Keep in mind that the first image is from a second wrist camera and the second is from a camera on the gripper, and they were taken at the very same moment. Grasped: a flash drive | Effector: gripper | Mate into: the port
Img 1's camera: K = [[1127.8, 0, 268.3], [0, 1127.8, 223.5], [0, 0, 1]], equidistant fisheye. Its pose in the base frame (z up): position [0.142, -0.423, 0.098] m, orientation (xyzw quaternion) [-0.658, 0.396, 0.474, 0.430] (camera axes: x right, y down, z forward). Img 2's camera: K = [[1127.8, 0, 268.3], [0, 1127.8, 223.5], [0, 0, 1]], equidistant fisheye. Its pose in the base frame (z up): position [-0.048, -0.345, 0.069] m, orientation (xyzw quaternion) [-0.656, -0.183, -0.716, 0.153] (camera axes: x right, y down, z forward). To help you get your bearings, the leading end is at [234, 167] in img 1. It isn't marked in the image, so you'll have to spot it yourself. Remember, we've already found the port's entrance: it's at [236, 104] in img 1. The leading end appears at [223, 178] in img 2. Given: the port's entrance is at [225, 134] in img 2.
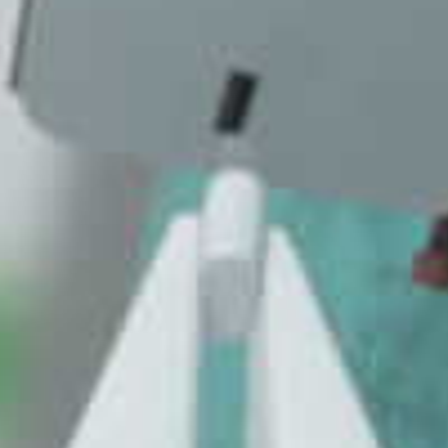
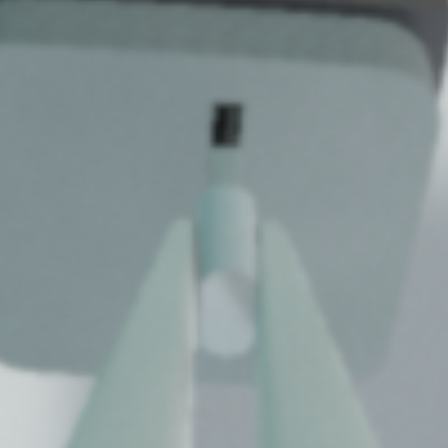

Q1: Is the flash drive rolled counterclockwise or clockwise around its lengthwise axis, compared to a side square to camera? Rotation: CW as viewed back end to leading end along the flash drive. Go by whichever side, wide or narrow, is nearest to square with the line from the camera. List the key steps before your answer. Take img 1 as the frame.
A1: Across its leading end, its midline runs from [219, 164] to [248, 169]
Square to the camera, that would run from [219, 166] to [248, 168]
So it's rolled about 8° clockwise
So: clockwise
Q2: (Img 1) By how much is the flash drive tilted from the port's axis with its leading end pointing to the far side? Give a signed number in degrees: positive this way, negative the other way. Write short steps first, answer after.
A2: If it were straight, the flash drive would be seen about 37° from end-on
It's seen about 37° from end-on
Its back end leans 37 - 37 = 0°
So: 0
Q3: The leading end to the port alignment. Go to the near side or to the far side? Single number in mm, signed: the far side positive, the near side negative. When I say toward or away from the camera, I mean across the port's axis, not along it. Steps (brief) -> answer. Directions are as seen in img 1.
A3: Img 1: leading end at [234, 167], port at [236, 104]
Img 2: leading end at [223, 178], port at [225, 134]
Let g be the gap along the axis, d the offset away from img 1's camera, and s the offset to the right in img 1
s ≈ -0.2 mm
In img 1 it looks 9.5 mm out along the axis: 0.56 g + 0.83 d = 9.5
In img 2 it looks 6.8 mm out along the axis: 0.59 g - 0.8 d + 0.15 s = 6.8
Solving: g = 14.2 mm, d = 1.9 mm
So: -1.9
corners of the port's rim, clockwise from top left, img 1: [230, 69], [260, 75], [241, 138], [211, 131]
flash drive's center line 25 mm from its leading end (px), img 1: [226, 279]
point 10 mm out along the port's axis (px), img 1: [235, 140]
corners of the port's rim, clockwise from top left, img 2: [213, 101], [243, 103], [237, 165], [208, 163]
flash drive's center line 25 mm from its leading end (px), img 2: [227, 293]
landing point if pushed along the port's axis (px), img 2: [225, 124]
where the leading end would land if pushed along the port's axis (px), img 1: [234, 113]
